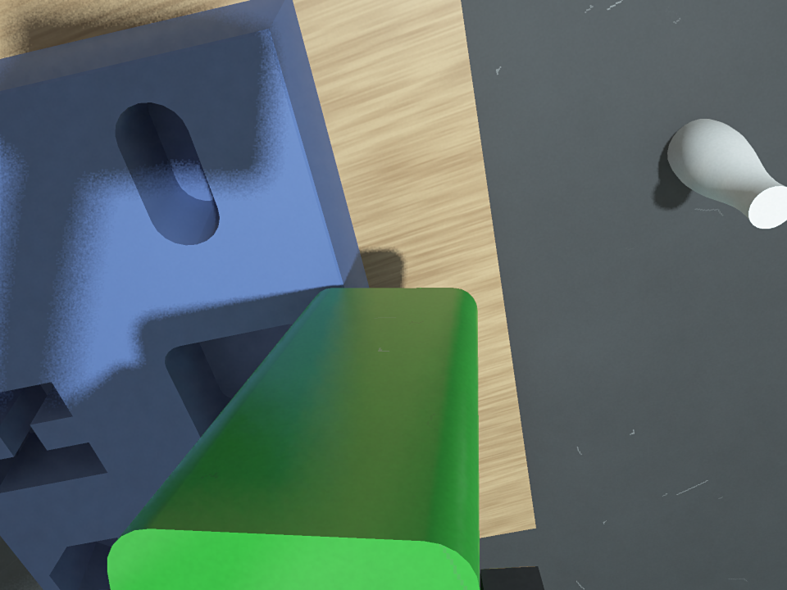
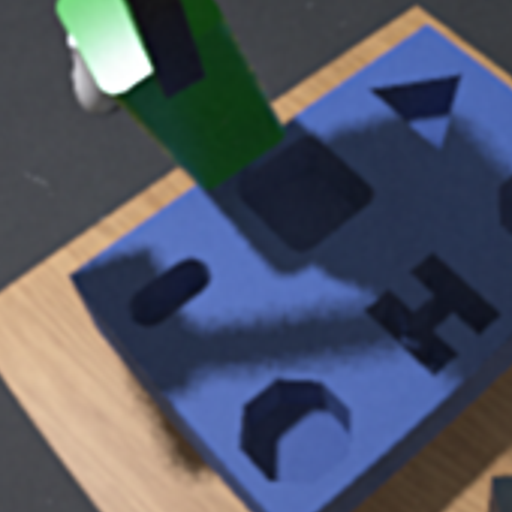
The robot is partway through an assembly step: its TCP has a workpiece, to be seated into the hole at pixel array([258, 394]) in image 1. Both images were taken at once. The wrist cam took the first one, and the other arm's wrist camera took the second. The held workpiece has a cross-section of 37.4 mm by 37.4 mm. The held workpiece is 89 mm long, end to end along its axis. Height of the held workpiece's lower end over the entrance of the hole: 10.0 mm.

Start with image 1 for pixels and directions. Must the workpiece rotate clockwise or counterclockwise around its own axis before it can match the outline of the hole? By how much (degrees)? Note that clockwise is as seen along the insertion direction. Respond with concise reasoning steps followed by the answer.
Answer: Across its tip, its midline runs from (315, 365) to (477, 367)
Matched to the hole, that would run from (317, 377) to (476, 355)
So it's rolled about 9° clockwise
Answer: 9° counterclockwise
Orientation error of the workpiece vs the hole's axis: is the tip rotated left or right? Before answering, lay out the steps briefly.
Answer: Tip at (395, 366)
50 mm back along its center line: (359, 485)
If it were straight, that would be at (410, 552)
The difference has a component of 58.4 px left
At about 6.14 px/mm, that's 58.4 / 6.14 = 9.5 mm
Its back end leans asin(9.5 / 50) = 11° that way, so its tip points right
Answer: right
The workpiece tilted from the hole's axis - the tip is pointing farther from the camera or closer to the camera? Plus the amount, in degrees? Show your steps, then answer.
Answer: If it were straight, the workpiece would be seen about 38° from end-on
It's seen about 23° from end-on
Its back end leans 38 - 23 = 15° closer to the camera, so its tip points farther from the camera
Answer: 15° farther
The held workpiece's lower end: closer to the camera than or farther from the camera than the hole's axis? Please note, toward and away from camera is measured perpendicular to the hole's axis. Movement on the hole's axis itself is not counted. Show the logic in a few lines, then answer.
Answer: Image 1: tip at (395, 366), hole at (258, 394)
Image 2: tip at (220, 125), hole at (305, 191)
Let g be the gap along the axis, d the offset away from image 1's camera, and s the offset to the right in image 1
s ≈ 32.1 mm
In image 1 it looks -11.0 mm out along the axis: 0.65 g + 0.75 d - 0.11 s = -11.0
In image 2 it looks -29.5 mm across the axis (right is positive): 0.93 d - 0.38 s = -29.5
Solving: g = 10.0 mm, d = -18.6 mm
Answer: closer
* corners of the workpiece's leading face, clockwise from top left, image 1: (309, 287), (477, 287), (477, 442), (320, 438)
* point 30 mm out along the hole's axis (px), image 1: (241, 486)
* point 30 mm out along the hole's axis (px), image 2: (303, 141)
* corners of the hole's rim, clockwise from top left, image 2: (229, 187), (309, 130), (381, 194), (299, 258)
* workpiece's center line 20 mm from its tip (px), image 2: (204, 104)
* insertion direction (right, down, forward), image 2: [0.00, 0.59, 0.81]
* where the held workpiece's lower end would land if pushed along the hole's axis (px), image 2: (222, 142)
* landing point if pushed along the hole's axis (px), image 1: (393, 340)
